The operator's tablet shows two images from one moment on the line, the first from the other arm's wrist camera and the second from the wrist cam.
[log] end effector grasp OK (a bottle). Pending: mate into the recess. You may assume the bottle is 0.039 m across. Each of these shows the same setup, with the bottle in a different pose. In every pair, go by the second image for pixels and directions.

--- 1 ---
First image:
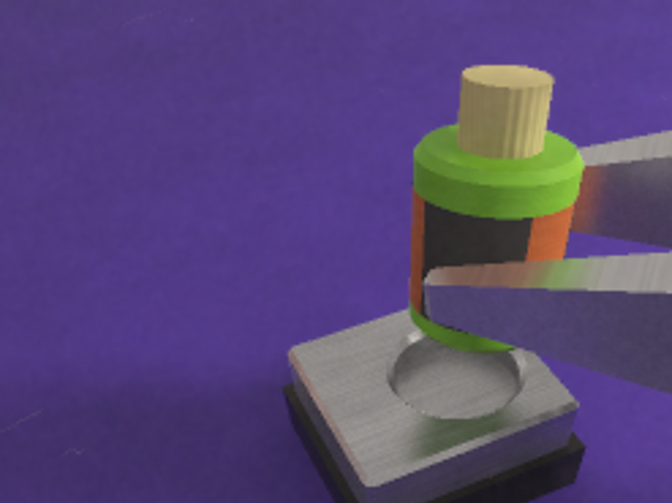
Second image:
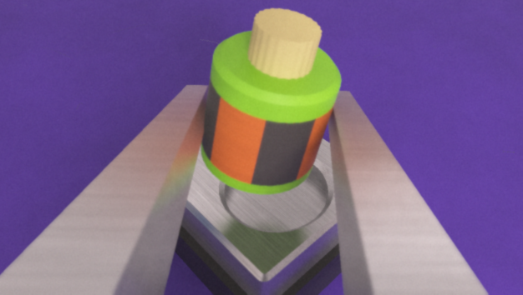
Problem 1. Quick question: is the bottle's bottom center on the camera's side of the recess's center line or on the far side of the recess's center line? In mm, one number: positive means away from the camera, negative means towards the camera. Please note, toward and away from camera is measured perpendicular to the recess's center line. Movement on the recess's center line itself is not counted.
-7

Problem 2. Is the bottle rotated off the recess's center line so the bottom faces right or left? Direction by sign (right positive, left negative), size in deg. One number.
-9.8
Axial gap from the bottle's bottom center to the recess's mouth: 23 mm

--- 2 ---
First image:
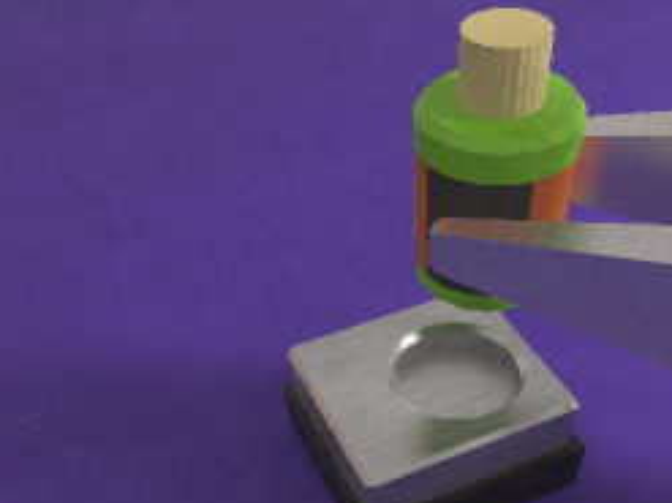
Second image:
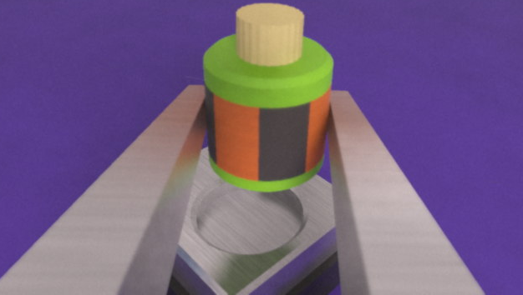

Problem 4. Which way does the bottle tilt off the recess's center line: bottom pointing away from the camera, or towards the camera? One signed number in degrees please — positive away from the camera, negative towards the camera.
0.0

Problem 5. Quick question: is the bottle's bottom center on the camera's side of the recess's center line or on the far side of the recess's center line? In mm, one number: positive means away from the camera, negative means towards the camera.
-6

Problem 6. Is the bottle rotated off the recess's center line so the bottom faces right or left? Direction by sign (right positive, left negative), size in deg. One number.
0.0
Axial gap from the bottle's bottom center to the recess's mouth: 29 mm

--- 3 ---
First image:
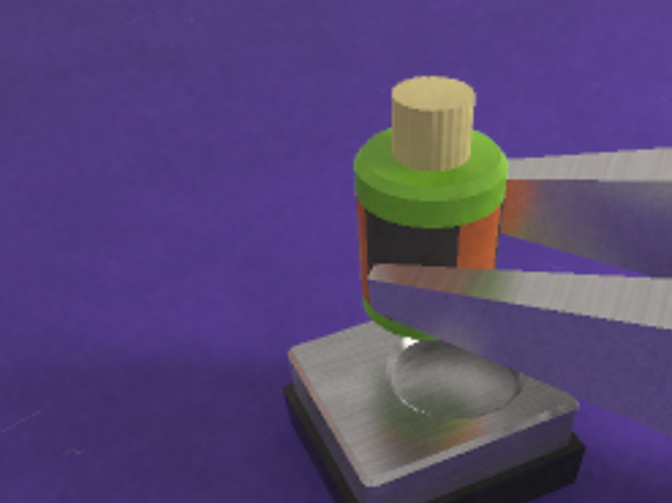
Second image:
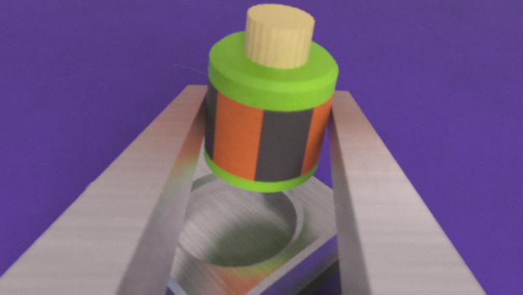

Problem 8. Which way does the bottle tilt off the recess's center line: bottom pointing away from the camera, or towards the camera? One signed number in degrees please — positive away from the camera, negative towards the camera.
0.7

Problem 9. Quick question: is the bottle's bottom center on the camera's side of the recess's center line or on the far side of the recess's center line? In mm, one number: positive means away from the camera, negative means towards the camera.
12

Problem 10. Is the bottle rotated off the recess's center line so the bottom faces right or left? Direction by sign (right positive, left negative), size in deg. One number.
-3.2
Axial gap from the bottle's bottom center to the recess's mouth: 15 mm

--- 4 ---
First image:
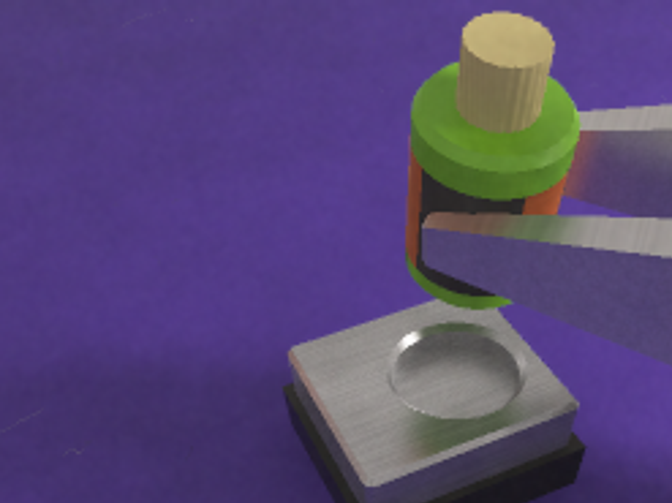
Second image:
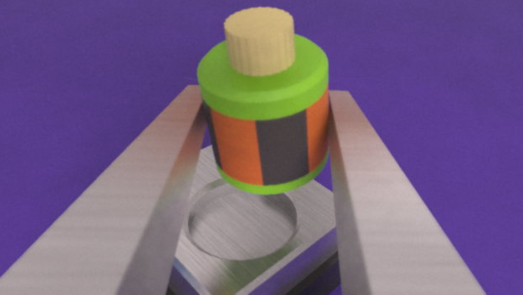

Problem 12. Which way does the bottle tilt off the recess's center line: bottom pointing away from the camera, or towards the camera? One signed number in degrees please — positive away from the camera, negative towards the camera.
5.8

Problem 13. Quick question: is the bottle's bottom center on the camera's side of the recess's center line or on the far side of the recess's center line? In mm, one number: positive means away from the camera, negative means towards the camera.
-1

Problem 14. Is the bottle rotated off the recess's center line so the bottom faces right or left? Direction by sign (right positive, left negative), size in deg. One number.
5.9
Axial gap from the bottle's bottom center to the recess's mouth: 28 mm

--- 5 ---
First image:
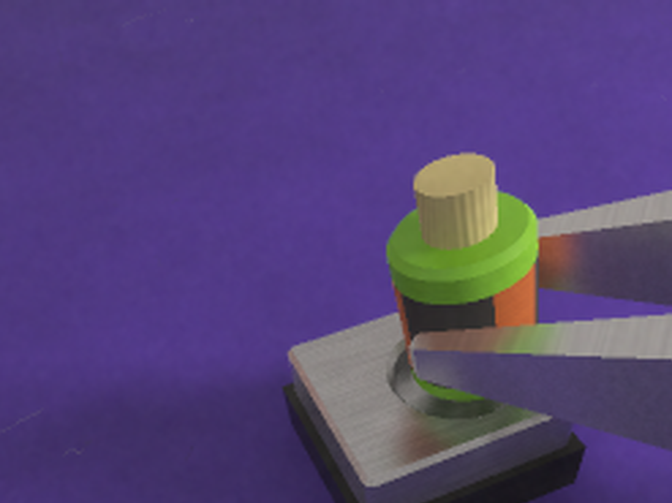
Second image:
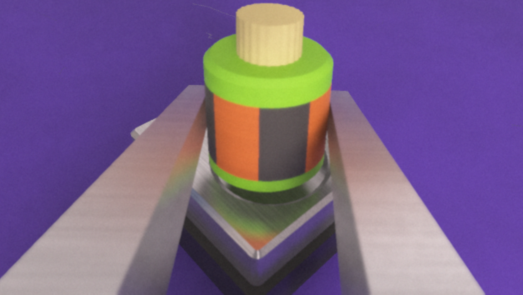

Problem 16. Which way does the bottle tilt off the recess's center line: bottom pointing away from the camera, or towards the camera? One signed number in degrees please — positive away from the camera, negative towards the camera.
-9.7

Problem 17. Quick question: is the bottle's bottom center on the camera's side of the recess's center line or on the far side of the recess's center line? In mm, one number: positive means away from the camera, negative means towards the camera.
-6

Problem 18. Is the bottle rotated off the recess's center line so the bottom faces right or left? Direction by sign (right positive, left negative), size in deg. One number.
0.6
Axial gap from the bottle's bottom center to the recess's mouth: 5 mm

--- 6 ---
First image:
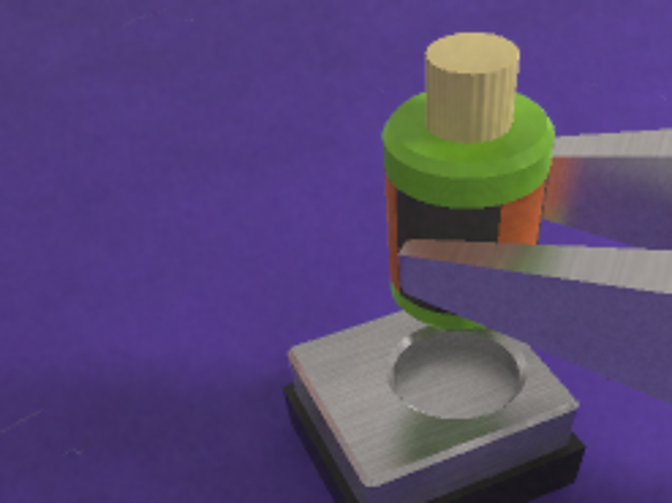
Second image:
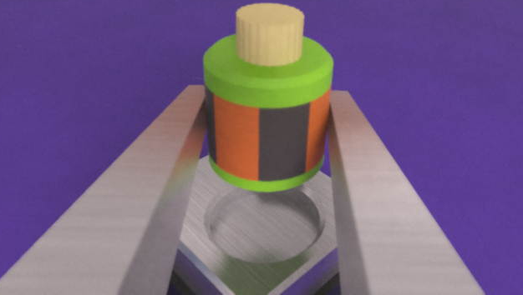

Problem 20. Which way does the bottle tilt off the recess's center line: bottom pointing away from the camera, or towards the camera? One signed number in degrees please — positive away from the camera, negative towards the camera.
0.0

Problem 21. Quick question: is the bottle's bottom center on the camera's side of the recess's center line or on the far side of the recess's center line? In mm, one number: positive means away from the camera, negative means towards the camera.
0

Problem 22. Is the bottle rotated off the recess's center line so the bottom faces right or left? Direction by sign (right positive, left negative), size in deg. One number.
0.0
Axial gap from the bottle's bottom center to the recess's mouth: 26 mm
